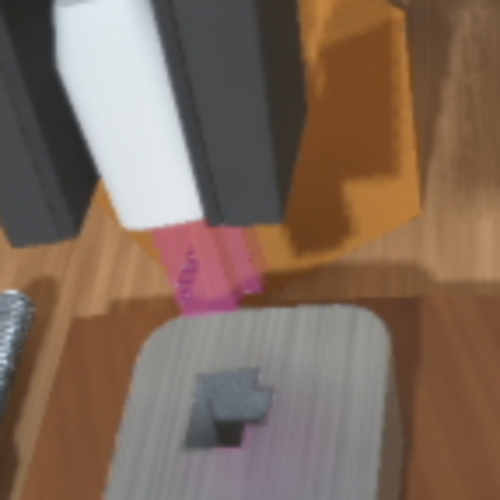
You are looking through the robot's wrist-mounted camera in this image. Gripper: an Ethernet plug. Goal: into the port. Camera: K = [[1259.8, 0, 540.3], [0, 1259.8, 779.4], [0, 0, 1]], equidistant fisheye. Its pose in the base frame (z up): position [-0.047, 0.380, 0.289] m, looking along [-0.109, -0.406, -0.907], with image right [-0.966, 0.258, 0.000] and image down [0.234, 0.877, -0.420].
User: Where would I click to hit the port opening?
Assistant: (219, 409)

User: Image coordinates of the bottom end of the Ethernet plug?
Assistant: (219, 285)

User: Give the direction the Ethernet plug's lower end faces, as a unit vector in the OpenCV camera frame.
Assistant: [0.10, 0.48, 0.87]

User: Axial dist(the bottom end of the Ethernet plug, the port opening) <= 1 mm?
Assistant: No

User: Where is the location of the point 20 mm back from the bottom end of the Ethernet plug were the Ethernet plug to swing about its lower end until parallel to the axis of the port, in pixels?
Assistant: (185, 152)

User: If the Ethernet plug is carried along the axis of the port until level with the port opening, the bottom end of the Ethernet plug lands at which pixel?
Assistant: (235, 344)

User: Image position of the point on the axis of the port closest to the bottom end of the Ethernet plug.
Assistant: (201, 350)

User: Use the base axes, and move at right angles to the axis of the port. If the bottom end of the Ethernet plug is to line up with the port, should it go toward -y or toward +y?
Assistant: +y

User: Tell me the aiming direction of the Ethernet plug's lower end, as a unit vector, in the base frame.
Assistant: [-0.08, 0.10, -0.99]

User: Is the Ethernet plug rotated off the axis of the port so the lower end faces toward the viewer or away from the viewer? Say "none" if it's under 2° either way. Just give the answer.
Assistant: Toward

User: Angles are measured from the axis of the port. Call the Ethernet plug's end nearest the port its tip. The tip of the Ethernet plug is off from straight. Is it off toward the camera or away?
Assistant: toward

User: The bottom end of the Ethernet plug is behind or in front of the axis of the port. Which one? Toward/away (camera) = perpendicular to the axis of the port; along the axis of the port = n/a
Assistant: Behind

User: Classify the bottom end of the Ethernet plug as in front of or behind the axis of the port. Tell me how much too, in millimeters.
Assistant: 10.0 mm behind

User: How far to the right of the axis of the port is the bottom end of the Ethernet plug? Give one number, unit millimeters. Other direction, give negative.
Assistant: 4.1

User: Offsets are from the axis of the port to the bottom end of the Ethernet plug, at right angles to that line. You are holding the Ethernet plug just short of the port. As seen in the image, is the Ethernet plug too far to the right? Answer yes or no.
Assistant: Yes

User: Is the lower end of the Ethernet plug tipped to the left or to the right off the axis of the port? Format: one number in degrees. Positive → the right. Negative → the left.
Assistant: 4

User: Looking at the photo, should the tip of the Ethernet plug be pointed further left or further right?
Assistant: It should be pointed further left.

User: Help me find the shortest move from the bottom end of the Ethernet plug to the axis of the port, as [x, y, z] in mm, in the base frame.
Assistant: [3.2, 10.4, 0.0]

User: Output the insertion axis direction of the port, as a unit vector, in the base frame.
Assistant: [0.00, 0.00, -1.00]
